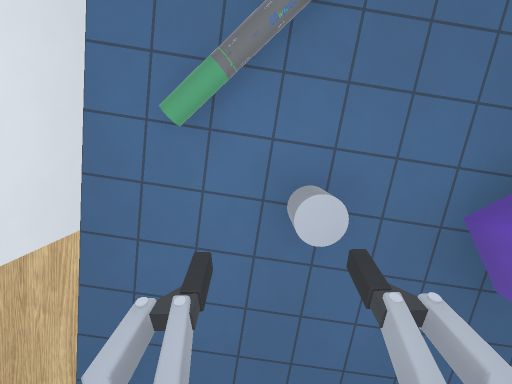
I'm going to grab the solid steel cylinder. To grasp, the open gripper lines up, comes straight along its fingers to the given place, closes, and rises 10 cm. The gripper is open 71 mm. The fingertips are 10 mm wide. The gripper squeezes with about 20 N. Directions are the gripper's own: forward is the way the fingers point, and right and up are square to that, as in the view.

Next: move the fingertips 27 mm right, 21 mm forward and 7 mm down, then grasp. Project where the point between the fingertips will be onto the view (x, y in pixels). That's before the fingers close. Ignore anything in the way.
[320, 244]

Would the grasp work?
No

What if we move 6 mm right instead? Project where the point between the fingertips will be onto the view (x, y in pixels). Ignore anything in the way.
[291, 259]
